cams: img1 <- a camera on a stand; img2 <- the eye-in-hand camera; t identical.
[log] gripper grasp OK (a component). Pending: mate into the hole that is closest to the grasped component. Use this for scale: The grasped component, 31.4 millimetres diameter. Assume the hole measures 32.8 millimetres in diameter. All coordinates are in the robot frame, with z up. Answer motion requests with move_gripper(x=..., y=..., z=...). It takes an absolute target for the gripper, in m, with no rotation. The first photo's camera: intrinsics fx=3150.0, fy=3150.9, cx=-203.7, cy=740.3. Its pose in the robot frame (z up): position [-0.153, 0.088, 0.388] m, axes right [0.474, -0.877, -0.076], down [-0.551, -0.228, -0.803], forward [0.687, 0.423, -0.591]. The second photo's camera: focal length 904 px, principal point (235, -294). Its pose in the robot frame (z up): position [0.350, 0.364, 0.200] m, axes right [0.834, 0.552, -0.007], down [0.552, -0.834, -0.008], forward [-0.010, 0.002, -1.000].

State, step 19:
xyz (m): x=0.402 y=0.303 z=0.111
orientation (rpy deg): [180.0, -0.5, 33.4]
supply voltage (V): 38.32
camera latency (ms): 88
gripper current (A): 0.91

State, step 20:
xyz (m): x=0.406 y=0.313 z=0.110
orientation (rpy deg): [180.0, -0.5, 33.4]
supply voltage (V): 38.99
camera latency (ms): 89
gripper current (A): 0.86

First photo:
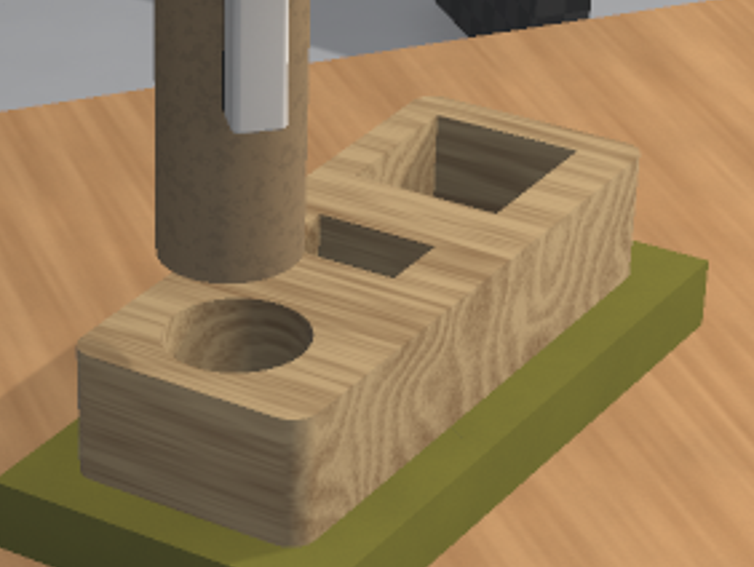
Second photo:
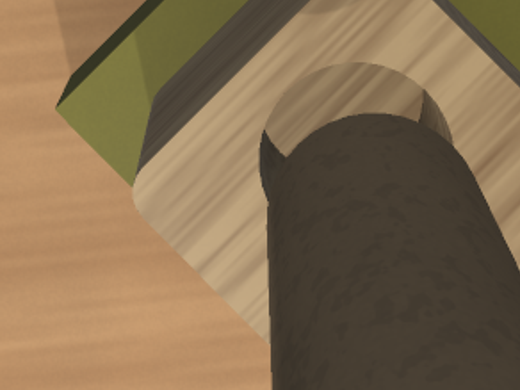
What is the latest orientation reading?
[180.0, -0.5, 33.4]
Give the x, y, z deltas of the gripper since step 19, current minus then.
x=0.004 y=0.010 z=-0.001
